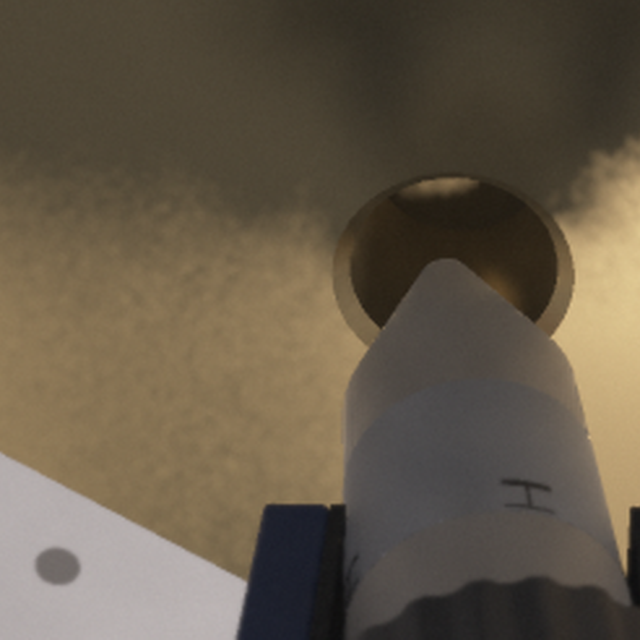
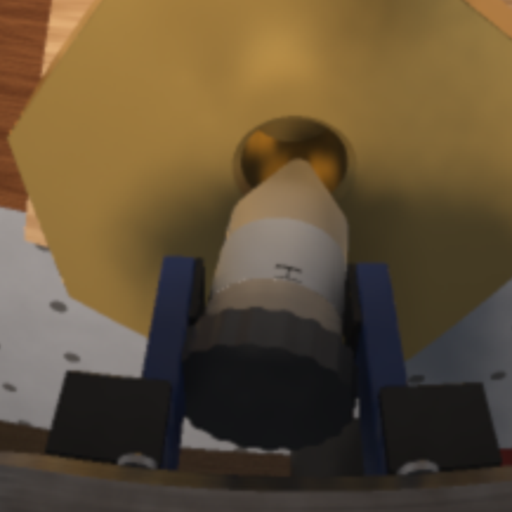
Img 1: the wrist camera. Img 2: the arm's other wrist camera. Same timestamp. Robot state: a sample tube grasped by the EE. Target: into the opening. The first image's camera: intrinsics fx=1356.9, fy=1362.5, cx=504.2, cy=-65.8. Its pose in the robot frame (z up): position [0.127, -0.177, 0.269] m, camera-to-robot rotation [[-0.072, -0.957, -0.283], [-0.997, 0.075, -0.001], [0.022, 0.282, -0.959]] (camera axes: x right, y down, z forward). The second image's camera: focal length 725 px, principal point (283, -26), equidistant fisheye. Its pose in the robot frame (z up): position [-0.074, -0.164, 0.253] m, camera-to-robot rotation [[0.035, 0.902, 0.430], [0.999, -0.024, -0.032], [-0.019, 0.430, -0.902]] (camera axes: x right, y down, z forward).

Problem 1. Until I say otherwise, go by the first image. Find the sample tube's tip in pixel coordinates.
(445, 280)

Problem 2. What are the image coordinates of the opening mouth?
(453, 278)

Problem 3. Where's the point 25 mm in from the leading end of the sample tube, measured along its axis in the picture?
(463, 422)

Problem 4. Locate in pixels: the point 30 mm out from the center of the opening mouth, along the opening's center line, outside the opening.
(443, 453)

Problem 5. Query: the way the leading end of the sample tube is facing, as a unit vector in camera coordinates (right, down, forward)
[-0.12, -0.36, 0.92]

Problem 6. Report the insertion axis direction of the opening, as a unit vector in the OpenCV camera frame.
[0.00, -0.36, 0.93]

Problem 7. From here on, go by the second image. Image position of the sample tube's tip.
(298, 170)

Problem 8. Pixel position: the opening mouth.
(294, 168)

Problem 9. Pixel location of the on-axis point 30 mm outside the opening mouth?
(296, 253)

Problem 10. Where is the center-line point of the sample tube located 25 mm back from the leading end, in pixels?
(287, 238)

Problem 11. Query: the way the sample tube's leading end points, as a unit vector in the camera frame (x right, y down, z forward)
[0.11, -0.34, 0.93]

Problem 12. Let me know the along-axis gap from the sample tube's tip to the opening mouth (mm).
0.5

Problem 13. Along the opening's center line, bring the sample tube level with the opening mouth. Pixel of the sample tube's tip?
(298, 168)

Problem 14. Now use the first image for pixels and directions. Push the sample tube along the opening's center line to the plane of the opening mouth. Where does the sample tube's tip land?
(445, 277)

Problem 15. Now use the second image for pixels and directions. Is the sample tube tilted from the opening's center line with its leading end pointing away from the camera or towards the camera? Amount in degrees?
0.9° away

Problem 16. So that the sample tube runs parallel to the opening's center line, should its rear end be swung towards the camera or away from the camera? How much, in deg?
0.9° away

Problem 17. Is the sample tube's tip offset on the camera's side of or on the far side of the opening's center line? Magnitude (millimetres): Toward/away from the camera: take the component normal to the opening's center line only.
0.2 mm to the far side

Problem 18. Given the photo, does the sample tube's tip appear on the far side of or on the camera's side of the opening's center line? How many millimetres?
0.2 mm to the far side

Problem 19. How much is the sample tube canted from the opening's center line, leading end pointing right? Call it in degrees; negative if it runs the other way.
6.5

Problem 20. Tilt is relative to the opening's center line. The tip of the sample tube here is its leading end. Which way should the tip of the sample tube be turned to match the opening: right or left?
Left

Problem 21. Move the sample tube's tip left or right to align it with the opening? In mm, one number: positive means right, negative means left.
-1.0

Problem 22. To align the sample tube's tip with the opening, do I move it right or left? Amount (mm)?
1.0 mm left
